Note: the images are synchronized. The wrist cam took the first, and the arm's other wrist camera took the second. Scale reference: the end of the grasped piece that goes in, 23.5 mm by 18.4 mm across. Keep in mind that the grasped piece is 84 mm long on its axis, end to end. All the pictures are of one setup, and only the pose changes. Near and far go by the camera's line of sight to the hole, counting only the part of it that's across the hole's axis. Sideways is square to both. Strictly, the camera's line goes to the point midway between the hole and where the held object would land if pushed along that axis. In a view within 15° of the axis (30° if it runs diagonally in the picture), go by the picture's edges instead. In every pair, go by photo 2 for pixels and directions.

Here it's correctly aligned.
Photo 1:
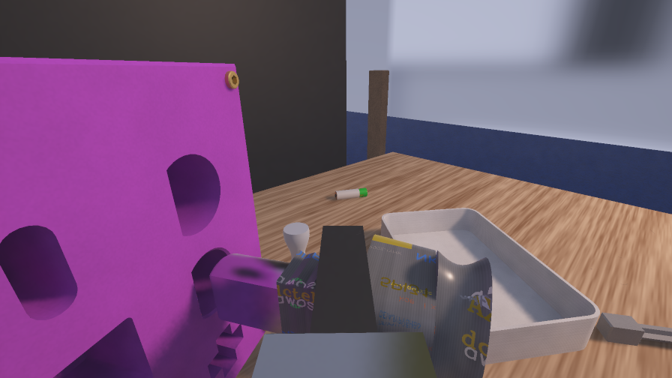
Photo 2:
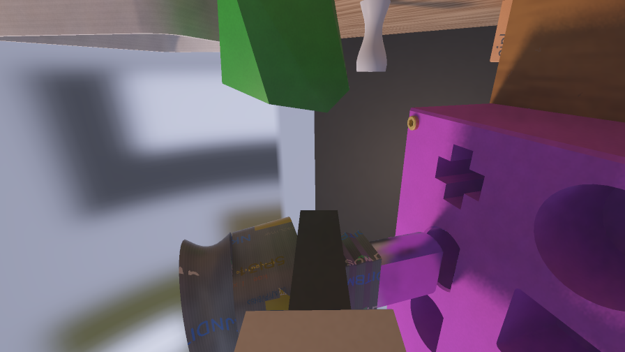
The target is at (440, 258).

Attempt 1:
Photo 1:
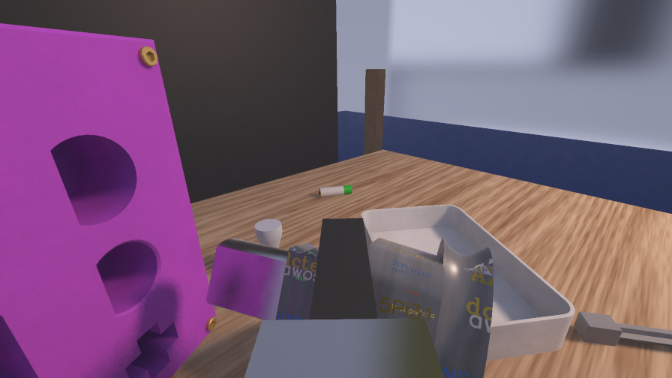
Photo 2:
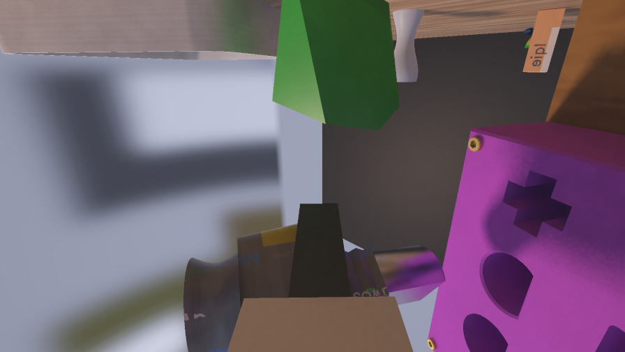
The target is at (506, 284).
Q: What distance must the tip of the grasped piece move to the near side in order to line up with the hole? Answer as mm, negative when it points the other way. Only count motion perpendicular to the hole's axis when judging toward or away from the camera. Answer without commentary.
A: 8
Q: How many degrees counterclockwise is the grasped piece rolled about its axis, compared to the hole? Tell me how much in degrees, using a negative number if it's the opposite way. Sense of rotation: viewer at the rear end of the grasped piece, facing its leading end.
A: -26.7

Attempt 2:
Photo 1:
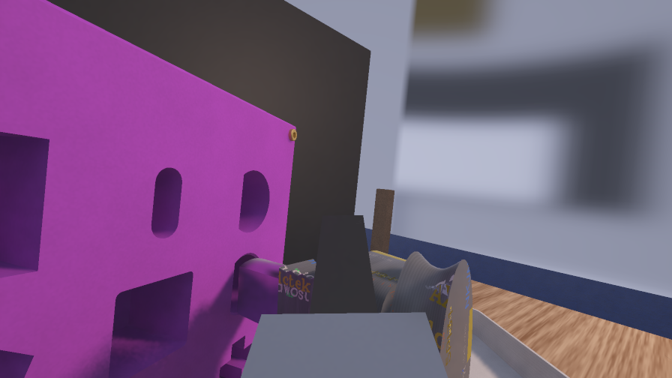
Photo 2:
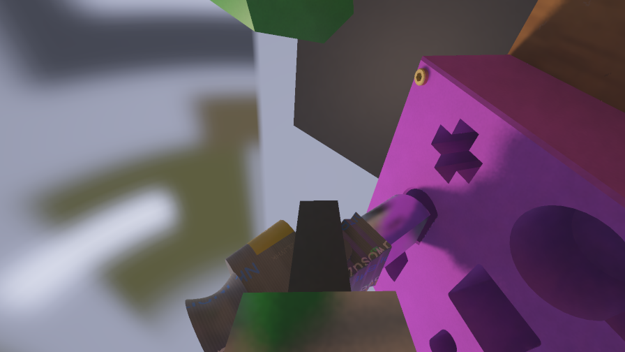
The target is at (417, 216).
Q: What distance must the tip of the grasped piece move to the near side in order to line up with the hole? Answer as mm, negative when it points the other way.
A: 0
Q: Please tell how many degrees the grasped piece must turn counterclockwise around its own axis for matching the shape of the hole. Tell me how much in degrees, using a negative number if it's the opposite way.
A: -1.4

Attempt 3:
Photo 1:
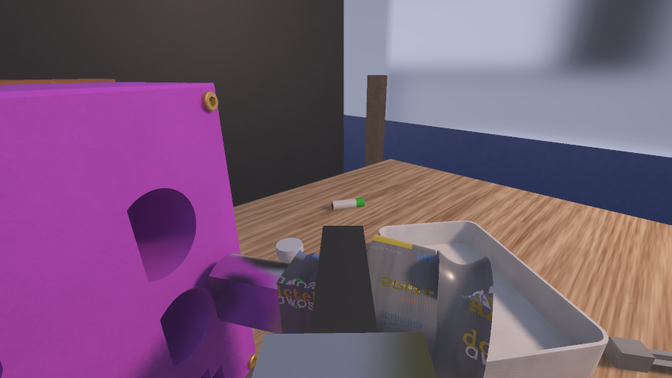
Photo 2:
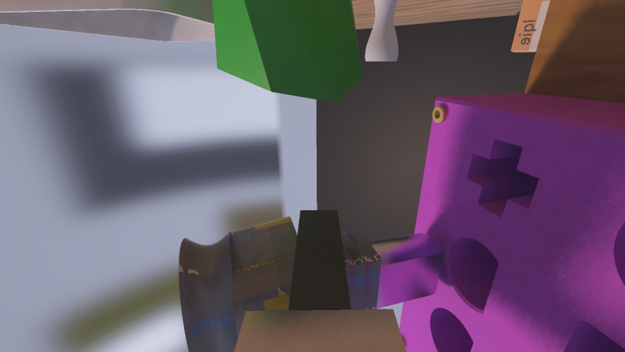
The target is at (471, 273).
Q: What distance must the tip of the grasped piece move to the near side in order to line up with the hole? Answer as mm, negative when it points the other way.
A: 15
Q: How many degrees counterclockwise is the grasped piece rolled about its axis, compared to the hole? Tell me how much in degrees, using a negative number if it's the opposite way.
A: 0.7

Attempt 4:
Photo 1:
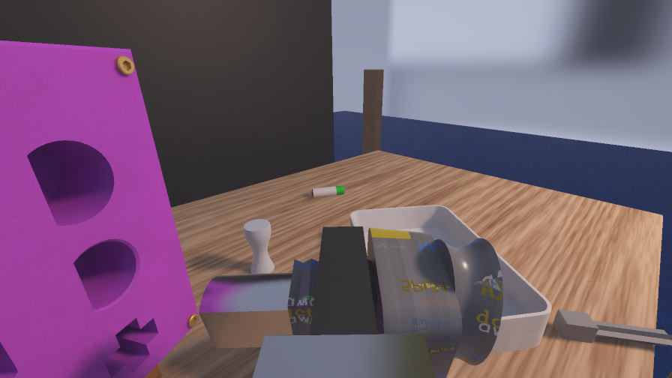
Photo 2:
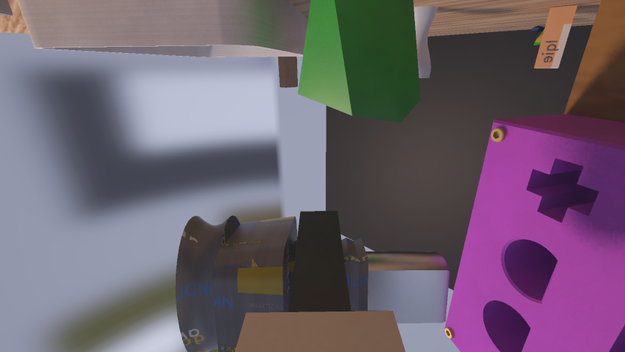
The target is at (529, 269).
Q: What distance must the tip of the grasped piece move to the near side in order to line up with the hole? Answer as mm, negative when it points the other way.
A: -4
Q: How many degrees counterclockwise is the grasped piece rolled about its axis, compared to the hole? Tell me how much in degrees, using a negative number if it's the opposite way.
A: 11.5
